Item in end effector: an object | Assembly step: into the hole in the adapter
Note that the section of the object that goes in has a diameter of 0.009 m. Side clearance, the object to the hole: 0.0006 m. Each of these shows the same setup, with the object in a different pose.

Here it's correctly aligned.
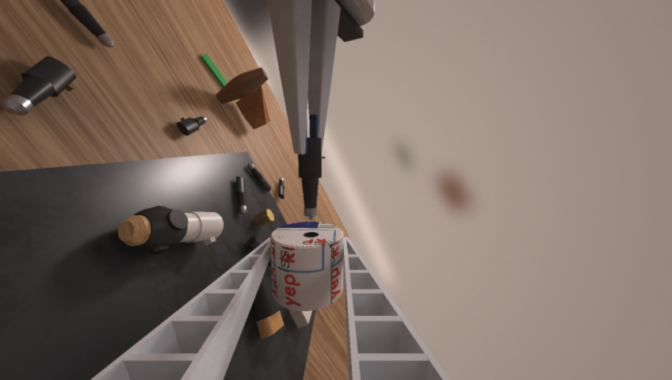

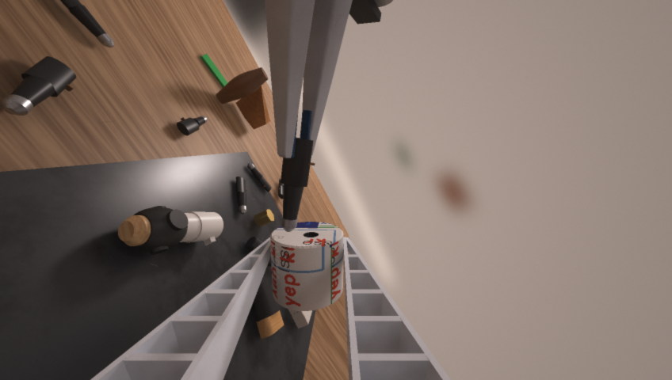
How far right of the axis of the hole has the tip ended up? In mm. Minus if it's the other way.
-13.9
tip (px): [288, 230]

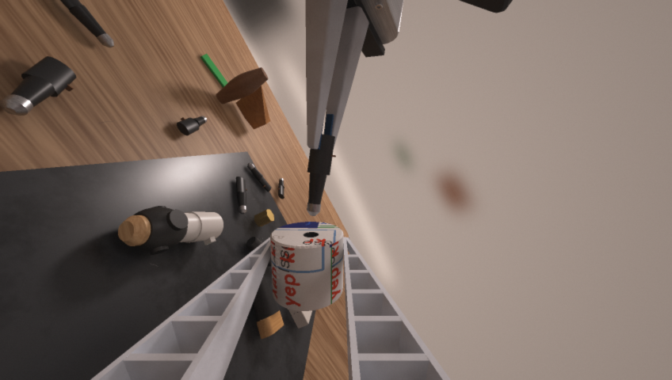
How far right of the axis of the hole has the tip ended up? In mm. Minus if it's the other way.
1.3
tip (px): [312, 215]

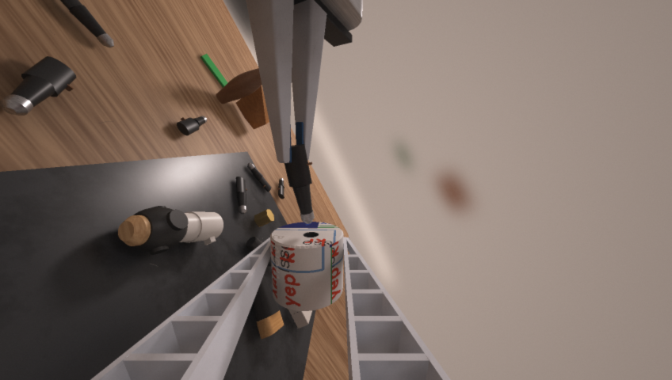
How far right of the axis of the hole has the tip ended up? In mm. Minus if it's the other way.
-1.4
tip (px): [308, 222]

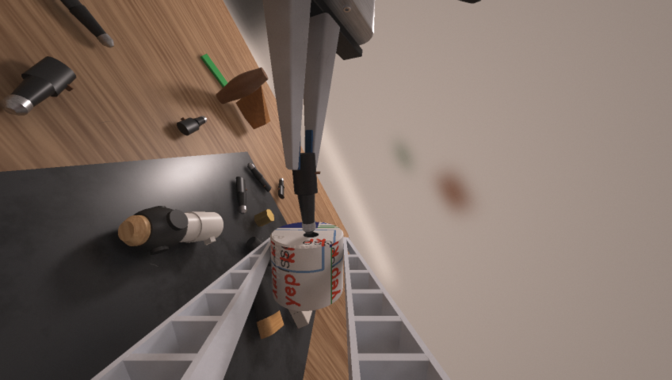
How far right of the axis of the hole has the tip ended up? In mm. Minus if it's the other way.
-1.0
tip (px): [309, 232]

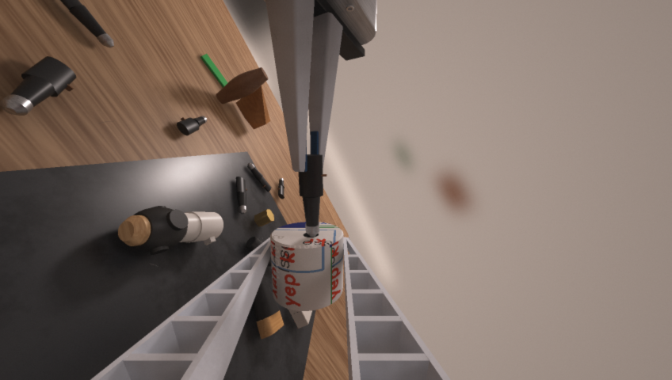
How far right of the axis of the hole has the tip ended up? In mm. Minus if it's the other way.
1.1
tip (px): [312, 235]

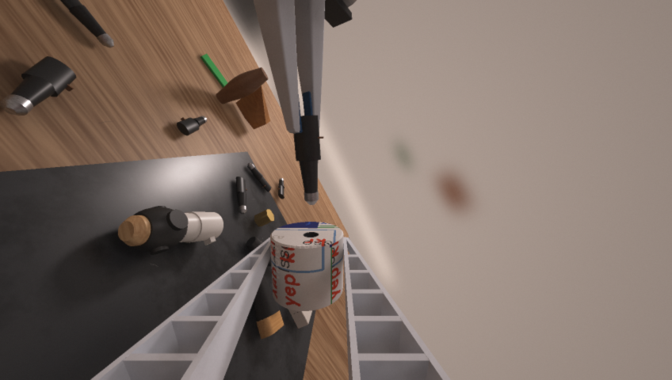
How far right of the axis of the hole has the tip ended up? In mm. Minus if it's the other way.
1.0
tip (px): [312, 204]

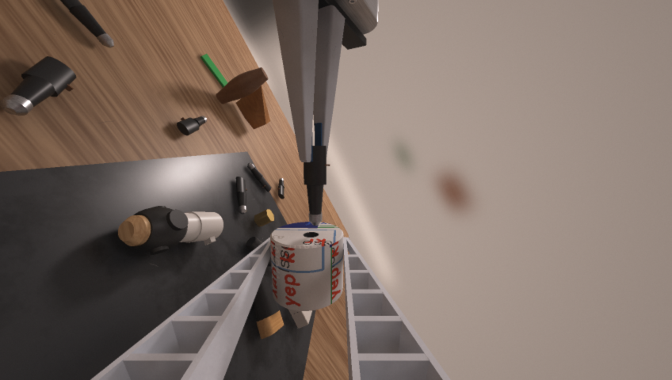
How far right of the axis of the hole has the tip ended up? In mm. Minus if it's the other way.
3.2
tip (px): [315, 224]
